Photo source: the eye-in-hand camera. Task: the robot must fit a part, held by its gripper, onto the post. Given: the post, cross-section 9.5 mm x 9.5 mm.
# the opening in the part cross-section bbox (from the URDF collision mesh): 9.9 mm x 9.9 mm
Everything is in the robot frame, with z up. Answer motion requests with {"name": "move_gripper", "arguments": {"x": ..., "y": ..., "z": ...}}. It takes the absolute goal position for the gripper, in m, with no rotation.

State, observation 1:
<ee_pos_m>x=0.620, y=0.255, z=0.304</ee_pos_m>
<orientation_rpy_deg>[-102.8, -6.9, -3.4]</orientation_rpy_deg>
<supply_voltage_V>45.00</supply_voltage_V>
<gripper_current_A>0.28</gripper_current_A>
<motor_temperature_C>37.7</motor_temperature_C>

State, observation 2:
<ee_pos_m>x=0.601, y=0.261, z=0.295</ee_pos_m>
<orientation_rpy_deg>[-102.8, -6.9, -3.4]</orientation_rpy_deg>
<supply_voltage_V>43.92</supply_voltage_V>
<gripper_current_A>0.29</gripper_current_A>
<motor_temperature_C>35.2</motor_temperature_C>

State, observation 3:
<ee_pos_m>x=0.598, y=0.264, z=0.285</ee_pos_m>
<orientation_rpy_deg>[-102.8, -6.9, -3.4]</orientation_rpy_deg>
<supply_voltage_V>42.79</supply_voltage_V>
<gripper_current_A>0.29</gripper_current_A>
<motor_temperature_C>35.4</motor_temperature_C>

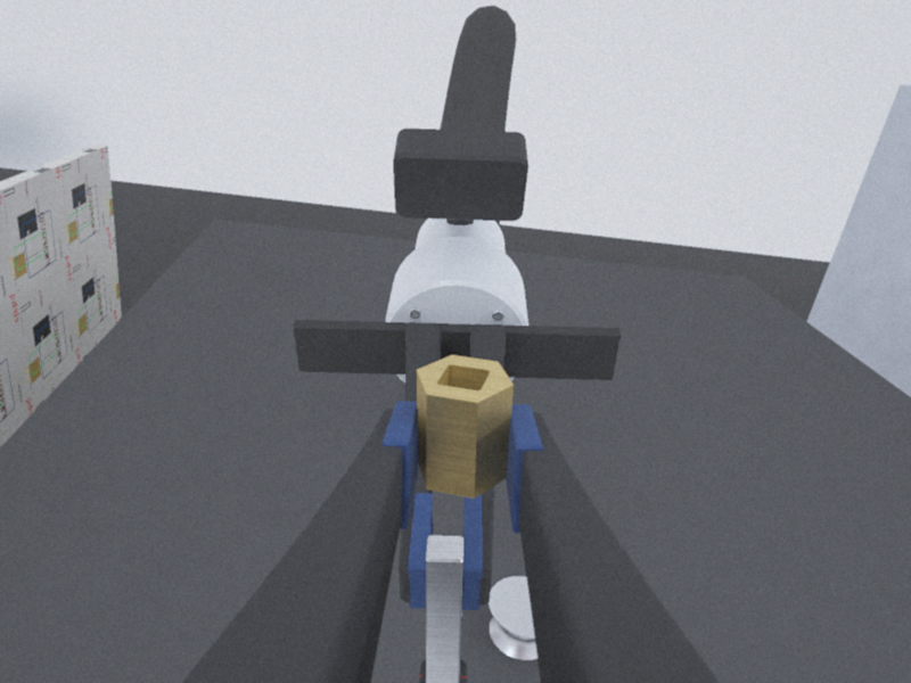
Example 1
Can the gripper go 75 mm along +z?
{"name": "move_gripper", "arguments": {"x": 0.598, "y": 0.264, "z": 0.360}}
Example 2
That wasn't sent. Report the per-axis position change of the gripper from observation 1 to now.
x=-0.022, y=0.009, z=-0.019
